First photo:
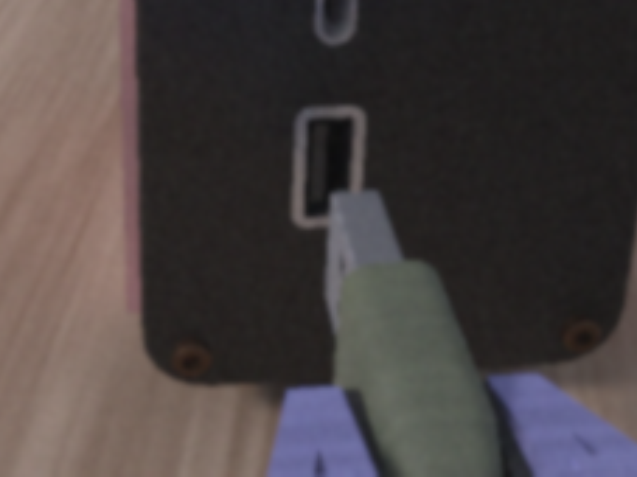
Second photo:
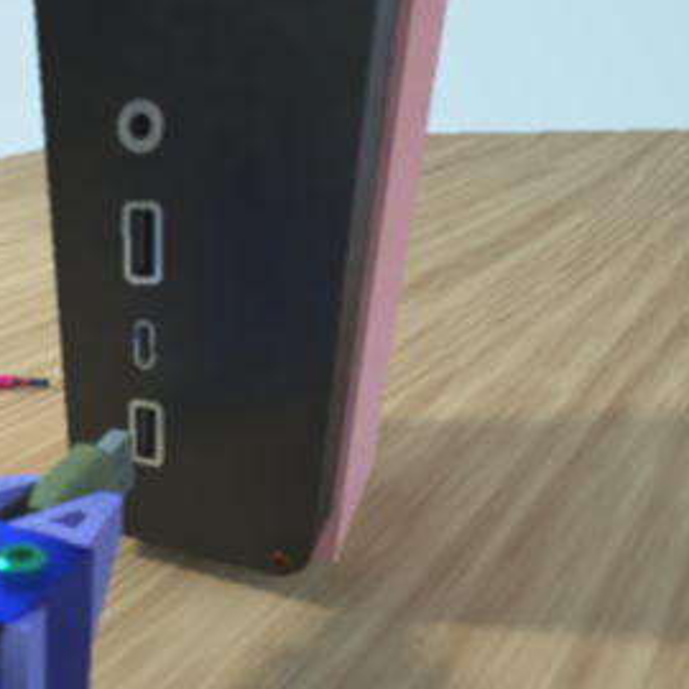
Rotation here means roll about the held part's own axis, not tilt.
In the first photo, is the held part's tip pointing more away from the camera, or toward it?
away
